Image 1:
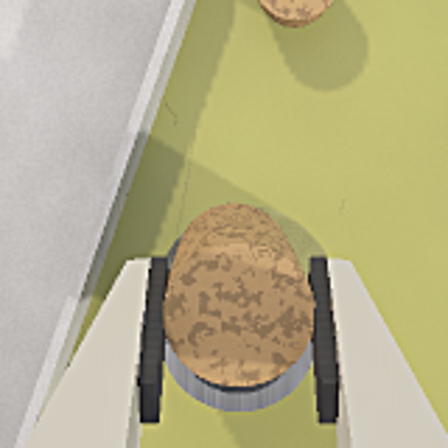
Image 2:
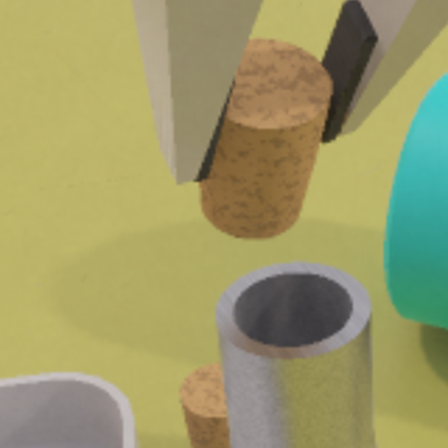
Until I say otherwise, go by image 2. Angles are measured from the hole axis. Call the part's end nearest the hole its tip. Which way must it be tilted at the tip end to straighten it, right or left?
right

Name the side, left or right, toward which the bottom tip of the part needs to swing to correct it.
right

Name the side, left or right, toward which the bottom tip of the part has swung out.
left

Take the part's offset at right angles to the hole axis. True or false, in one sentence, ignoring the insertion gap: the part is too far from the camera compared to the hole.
True, it is too far from the camera.

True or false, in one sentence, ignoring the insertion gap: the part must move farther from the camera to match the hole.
False, it must not move farther from the camera.

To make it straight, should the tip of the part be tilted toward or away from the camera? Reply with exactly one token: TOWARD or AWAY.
TOWARD

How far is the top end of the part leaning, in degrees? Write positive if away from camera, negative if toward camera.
-13°

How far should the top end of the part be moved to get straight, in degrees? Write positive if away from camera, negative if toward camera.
+13°

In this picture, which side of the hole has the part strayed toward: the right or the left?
It has strayed toward the left.
